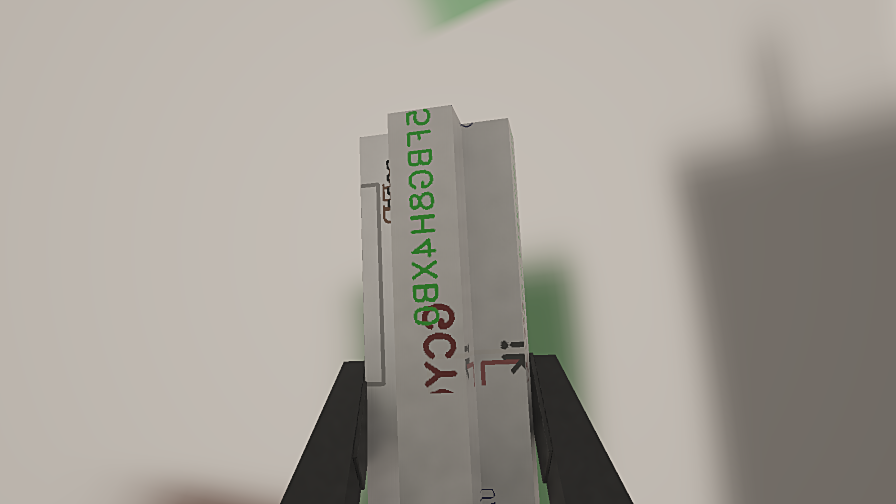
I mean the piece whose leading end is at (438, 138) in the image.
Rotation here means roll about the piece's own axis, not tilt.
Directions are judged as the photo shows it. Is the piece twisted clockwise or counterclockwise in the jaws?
counterclockwise
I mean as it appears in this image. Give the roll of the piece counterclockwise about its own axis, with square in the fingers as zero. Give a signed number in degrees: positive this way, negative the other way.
12
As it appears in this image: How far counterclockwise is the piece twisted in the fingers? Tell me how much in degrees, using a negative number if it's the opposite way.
12
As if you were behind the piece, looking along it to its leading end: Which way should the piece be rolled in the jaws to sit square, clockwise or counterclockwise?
clockwise
